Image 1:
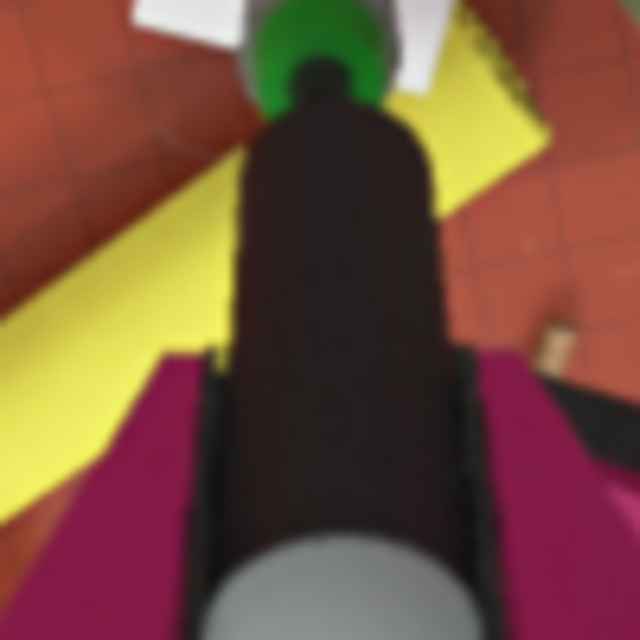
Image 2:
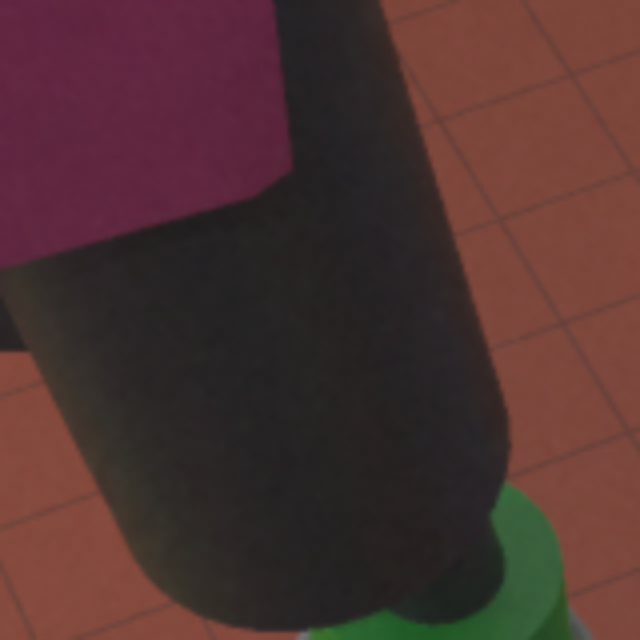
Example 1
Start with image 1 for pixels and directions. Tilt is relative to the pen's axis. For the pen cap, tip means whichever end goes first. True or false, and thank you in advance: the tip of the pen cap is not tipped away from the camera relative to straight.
True
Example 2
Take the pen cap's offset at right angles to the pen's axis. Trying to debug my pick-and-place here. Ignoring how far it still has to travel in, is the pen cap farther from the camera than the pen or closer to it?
Farther
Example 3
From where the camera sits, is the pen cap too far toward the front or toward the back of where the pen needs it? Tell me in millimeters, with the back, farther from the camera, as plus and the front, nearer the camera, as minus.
+5.0 mm
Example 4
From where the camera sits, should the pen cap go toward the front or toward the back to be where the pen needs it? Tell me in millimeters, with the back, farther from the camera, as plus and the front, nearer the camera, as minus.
-5.0 mm
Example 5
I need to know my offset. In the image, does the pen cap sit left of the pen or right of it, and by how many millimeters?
Right of it, 1.1 mm
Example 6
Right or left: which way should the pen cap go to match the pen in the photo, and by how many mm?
Left, 1.1 mm
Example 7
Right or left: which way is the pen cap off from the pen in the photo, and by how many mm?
Right, 1.1 mm
